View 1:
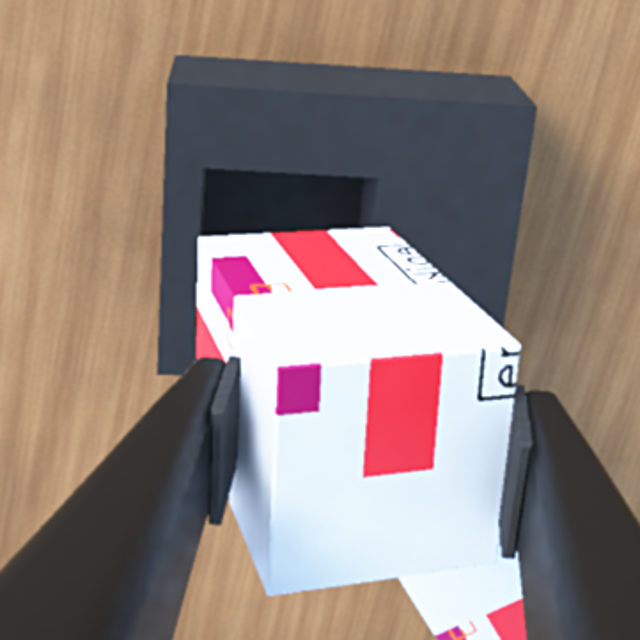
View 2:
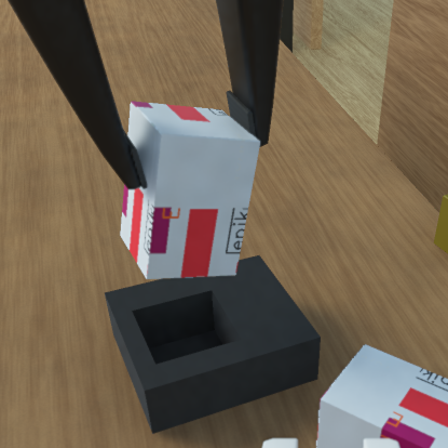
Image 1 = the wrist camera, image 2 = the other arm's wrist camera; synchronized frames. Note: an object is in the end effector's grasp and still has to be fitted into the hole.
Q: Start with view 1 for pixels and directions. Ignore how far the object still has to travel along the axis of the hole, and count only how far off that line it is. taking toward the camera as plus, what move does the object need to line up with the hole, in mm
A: -1 mm
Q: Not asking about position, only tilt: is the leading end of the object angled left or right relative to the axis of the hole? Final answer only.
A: Left
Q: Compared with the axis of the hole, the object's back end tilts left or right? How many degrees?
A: 14° right
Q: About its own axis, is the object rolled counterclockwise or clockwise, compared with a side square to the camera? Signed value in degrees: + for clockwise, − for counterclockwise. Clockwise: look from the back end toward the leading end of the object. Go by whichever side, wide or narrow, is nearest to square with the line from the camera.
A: 34
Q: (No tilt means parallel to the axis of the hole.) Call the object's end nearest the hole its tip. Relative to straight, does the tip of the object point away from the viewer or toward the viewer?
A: away
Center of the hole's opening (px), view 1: (284, 254)
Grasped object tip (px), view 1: (291, 323)
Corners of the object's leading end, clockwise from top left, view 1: (198, 236), (387, 226), (375, 401), (195, 418)
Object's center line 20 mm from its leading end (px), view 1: (327, 374)
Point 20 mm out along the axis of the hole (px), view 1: (287, 298)
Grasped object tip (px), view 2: (177, 255)
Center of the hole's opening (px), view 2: (185, 324)
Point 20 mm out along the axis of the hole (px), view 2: (180, 283)
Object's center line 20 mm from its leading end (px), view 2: (184, 203)
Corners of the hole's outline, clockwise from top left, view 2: (131, 310), (211, 290), (241, 339), (155, 364)
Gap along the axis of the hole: 32 mm
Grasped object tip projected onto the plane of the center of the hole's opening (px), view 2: (185, 322)
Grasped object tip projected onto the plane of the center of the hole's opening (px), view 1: (286, 249)
